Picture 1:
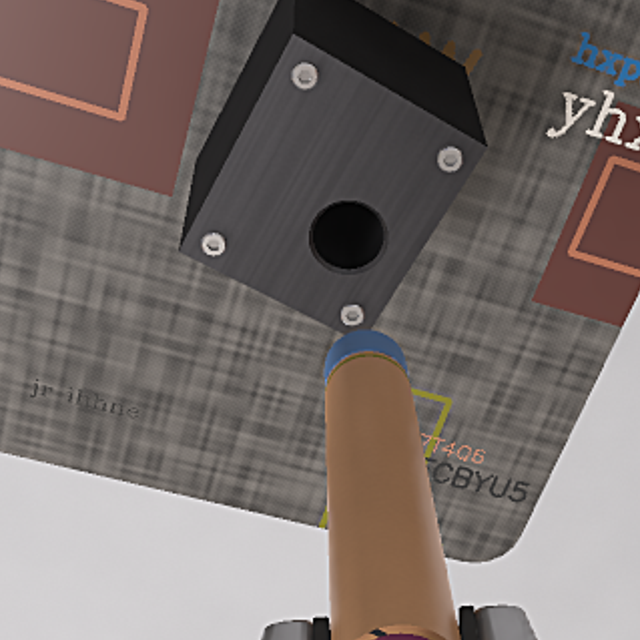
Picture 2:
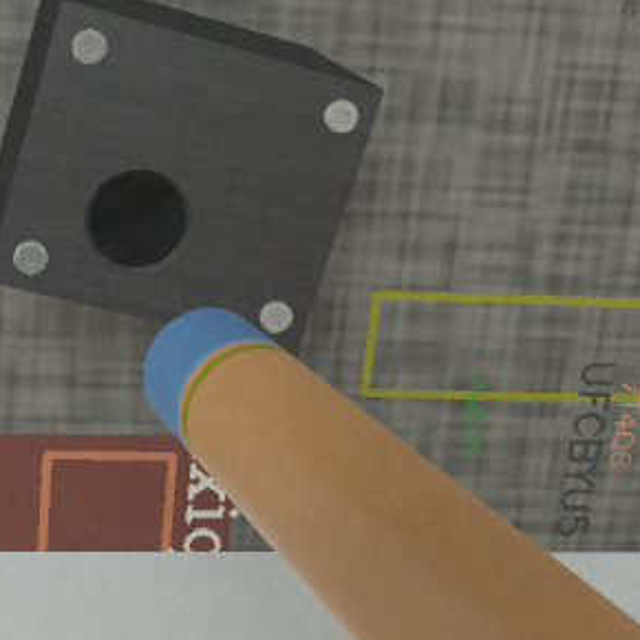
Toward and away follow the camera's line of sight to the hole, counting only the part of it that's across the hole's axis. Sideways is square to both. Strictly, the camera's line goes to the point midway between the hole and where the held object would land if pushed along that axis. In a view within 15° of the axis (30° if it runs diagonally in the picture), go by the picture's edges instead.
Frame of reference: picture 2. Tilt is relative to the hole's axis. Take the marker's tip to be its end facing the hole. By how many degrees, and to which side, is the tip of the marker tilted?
10.9° to the left
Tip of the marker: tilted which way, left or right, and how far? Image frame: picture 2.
10.9° to the left
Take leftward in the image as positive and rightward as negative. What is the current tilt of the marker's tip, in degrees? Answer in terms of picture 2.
10.9°
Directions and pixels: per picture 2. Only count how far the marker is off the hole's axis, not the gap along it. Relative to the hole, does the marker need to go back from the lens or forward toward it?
Forward toward the lens, 2 mm.
